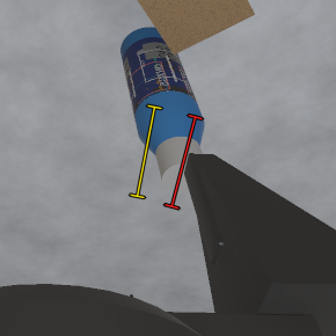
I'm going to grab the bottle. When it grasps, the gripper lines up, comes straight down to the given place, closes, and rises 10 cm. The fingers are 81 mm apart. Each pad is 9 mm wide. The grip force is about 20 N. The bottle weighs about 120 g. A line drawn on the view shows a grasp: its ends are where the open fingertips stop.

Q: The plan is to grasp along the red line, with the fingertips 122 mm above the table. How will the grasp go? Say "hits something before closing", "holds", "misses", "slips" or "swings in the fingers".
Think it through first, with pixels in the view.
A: Open fingertips: (171, 206) and (195, 117)
Way in: clear.
The fingers overlap it by 10 mm from their tips.
Width at the pads: 27 mm
Once gripped, the pads press on it head-on.
Weight: about 120 g
Center of mass: (160, 94), 1 mm horizontally from the middle of where it's gripped
The pads can hold that.
Answer: holds
